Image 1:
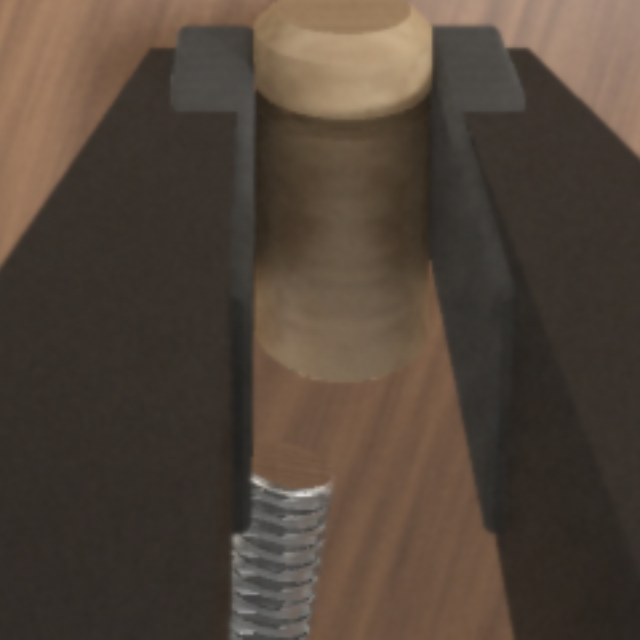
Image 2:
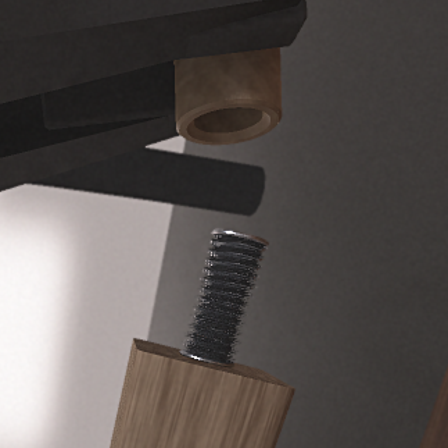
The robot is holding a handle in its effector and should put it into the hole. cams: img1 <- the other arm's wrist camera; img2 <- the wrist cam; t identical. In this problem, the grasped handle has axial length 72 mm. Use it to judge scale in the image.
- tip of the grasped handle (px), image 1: (286, 464)
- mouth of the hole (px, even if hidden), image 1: (340, 327)
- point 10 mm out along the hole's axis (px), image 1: (339, 448)
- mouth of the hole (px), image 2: (228, 126)
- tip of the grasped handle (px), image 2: (240, 235)
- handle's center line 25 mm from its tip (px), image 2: (191, 413)
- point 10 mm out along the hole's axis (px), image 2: (230, 203)
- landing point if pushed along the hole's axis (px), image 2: (238, 138)
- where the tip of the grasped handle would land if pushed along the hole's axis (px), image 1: (287, 309)
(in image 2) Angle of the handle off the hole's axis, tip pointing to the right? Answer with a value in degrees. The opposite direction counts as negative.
17
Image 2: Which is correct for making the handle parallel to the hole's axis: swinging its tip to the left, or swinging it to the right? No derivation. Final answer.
left
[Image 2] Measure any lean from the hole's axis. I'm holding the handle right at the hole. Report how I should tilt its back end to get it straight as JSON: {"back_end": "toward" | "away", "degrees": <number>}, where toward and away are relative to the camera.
{"back_end": "toward", "degrees": 6}
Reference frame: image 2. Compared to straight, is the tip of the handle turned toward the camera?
Yes
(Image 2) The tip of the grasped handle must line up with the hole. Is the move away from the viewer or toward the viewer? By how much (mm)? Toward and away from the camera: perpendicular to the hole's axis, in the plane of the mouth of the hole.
toward, 4 mm
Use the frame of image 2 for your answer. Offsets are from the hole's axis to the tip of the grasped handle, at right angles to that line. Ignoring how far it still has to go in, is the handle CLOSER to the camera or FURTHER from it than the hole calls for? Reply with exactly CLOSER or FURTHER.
FURTHER
